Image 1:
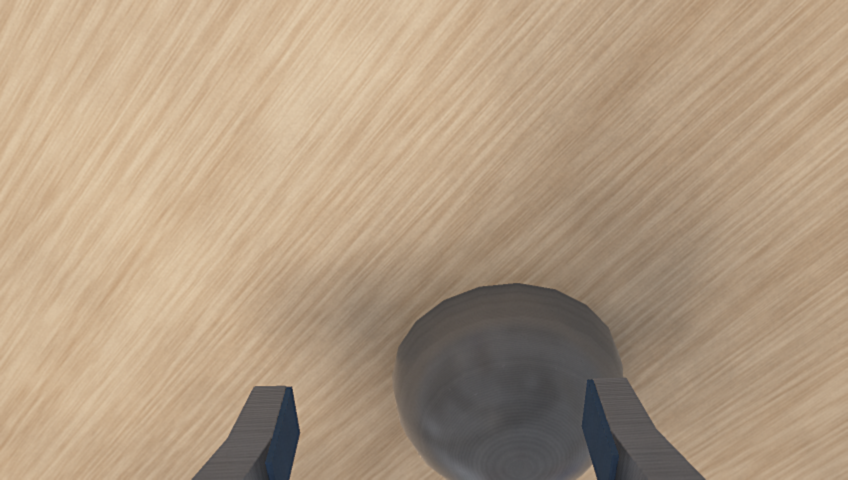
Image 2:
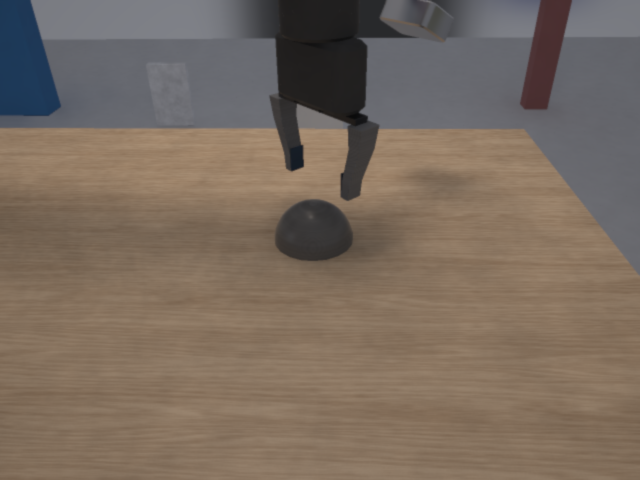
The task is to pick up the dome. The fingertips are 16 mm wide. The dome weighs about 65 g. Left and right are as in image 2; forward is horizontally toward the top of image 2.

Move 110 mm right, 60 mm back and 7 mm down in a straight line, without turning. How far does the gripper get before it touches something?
All the way
